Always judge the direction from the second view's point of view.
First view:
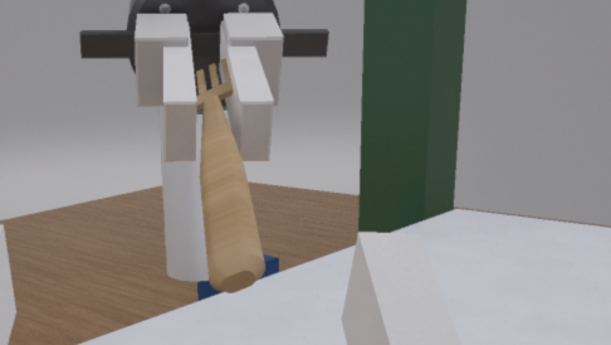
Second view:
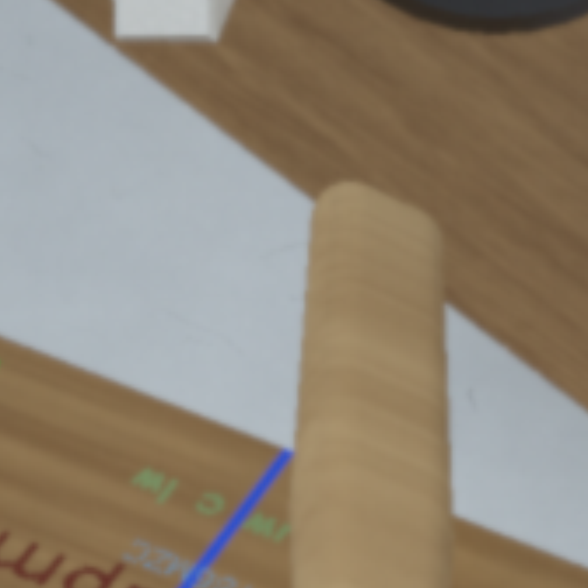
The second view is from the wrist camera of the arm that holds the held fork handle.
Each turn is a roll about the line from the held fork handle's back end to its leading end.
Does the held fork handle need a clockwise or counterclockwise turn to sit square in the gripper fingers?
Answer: counterclockwise

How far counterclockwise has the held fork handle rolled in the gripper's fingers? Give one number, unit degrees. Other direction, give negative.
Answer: -25.4
